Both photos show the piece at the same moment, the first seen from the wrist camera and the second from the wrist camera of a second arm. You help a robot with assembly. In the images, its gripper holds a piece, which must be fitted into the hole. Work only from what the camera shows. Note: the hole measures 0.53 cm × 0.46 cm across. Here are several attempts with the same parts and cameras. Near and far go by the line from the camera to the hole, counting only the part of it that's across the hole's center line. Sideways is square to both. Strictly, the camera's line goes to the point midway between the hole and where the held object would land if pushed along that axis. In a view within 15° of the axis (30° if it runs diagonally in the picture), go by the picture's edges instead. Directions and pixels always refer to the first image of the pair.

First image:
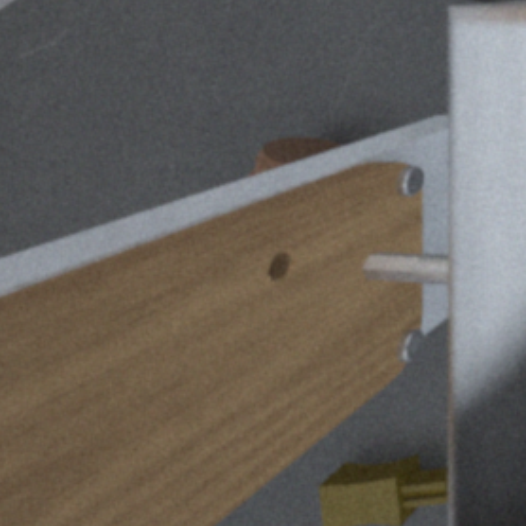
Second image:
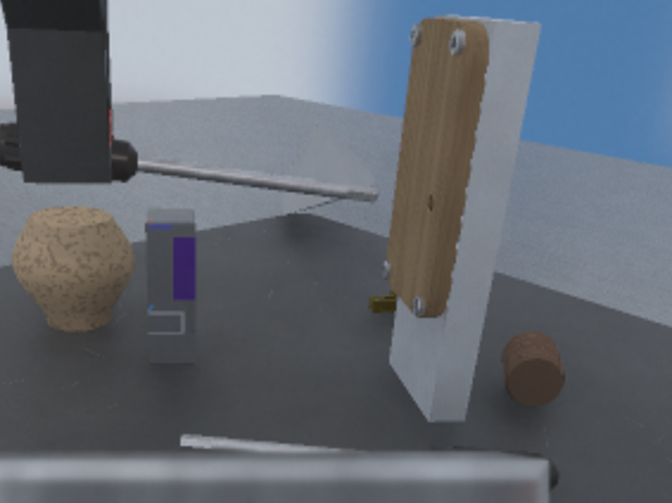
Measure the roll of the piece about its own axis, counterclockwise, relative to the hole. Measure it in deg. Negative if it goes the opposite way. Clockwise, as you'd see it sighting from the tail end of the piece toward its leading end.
-10.1
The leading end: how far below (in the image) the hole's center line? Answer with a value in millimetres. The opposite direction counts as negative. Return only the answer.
0
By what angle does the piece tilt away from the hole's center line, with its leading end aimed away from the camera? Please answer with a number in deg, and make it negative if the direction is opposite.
6.0
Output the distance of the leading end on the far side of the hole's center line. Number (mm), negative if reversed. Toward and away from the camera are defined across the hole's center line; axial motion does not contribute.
-3
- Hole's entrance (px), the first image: (282, 265)

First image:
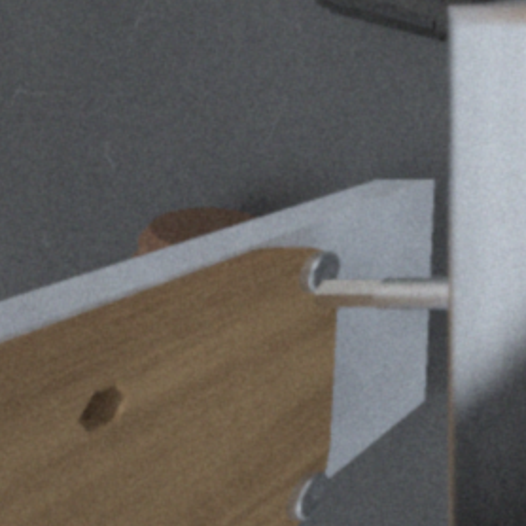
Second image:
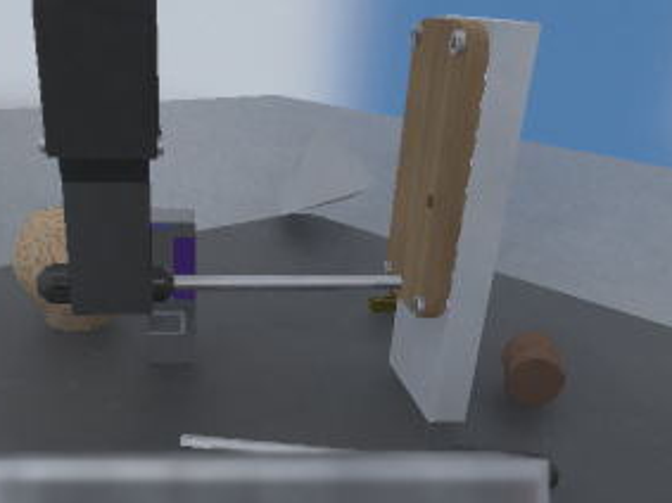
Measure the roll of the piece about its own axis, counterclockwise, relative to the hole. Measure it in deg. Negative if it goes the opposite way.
-16.9
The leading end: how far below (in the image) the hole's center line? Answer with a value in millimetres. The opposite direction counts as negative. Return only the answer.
-15
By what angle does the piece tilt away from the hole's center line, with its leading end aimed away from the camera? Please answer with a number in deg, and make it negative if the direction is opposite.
0.0
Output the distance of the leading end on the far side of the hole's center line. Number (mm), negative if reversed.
20
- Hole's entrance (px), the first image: (105, 408)

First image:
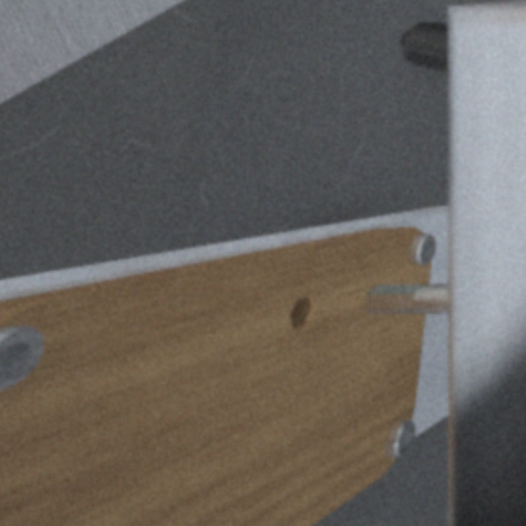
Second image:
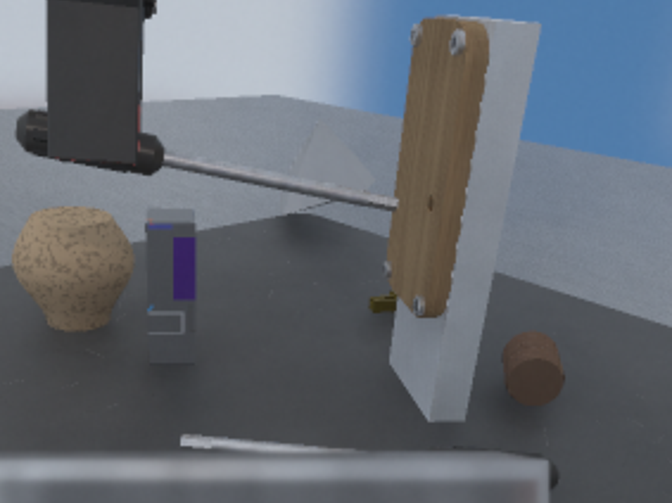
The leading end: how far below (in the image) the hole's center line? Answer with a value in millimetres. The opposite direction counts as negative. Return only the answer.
-1
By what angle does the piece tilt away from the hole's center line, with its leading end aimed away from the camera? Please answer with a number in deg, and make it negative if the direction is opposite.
10.0
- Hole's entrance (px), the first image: (303, 311)

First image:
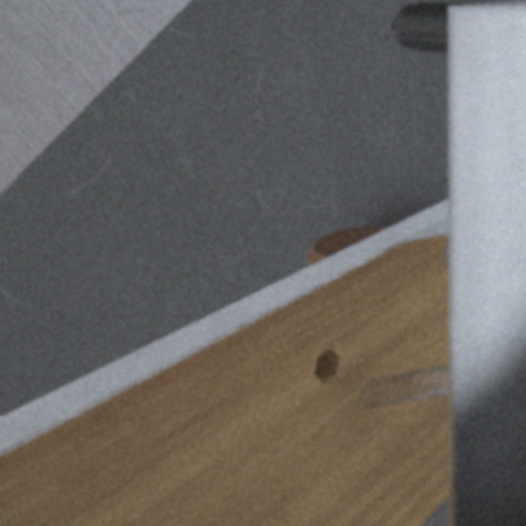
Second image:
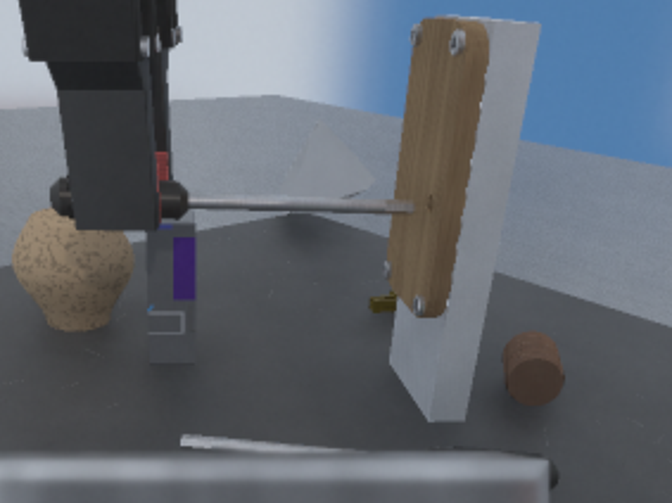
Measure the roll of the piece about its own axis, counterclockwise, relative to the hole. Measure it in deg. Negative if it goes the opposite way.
10.1
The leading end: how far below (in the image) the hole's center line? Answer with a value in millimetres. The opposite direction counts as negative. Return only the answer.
6
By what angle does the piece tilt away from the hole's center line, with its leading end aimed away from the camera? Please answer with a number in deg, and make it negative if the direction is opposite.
2.3
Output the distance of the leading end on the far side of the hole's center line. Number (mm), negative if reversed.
6
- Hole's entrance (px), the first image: (329, 364)

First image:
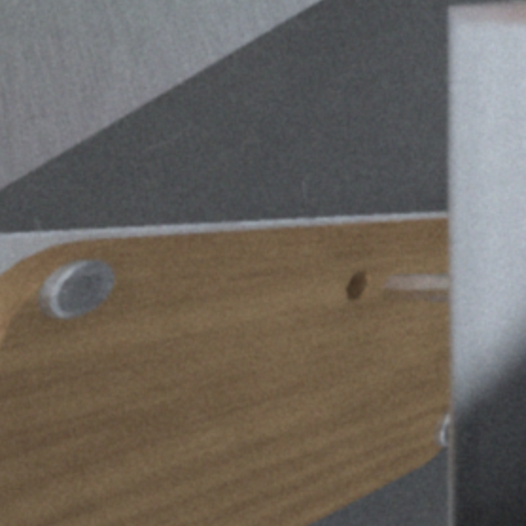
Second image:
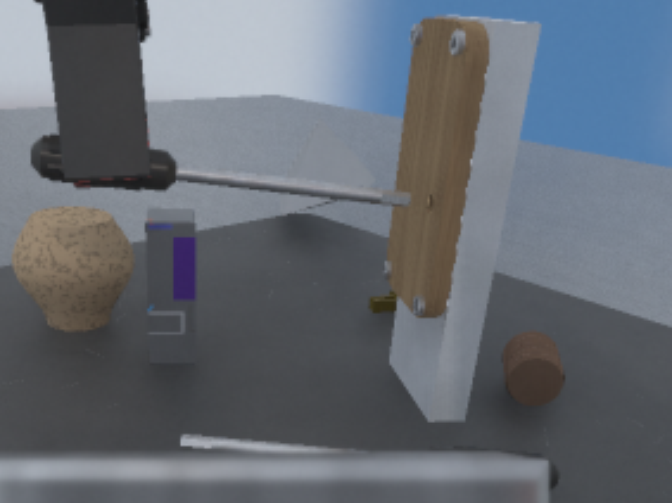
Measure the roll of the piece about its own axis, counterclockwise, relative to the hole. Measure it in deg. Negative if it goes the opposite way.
0.1
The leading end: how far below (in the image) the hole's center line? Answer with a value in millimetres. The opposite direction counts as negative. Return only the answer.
0
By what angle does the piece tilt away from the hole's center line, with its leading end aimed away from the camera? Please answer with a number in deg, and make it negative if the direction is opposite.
5.8
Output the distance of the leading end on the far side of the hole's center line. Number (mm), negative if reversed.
-1
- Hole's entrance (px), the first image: (359, 286)

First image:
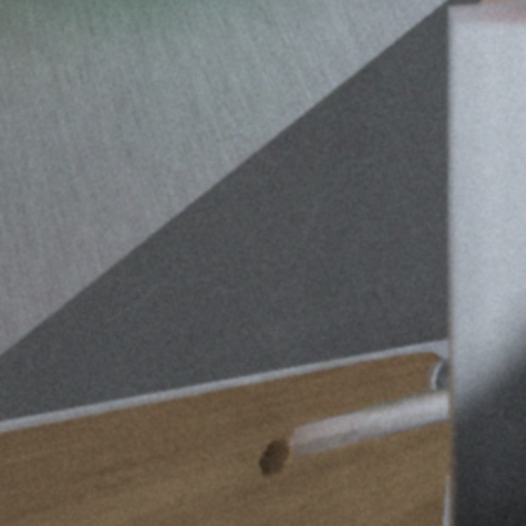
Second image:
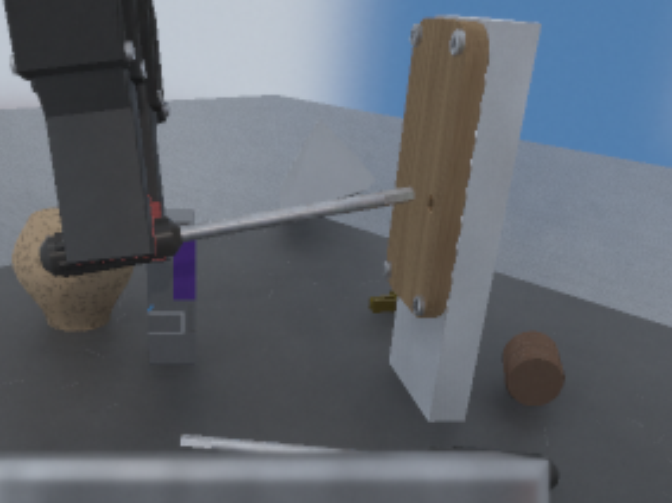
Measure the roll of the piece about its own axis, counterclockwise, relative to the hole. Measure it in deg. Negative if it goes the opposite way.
6.0
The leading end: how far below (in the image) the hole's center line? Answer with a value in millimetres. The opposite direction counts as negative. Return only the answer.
-2
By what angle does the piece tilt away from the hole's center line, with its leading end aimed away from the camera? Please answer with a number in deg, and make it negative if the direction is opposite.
-8.1
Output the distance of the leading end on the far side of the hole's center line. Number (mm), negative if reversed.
-4
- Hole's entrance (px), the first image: (277, 456)
